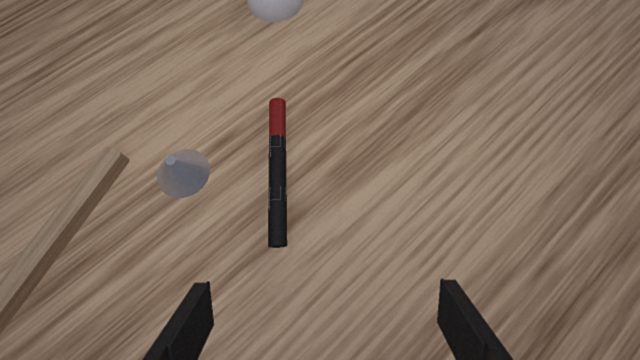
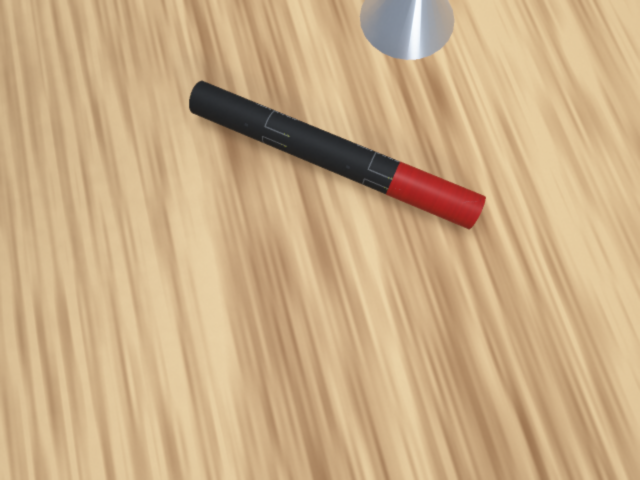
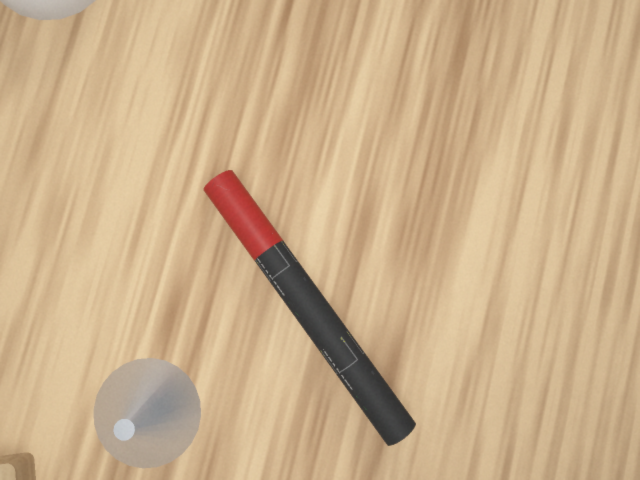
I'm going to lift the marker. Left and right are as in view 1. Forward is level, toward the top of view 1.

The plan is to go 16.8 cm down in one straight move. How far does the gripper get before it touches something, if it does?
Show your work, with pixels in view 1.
Path of the gripper's tip: (324, 301) to (324, 304)
Height above the table: 16.3 cm to -0.5 cm
After 16.0 cm, a finger hits the table at (375, 313).
Answer: About 16.0 cm
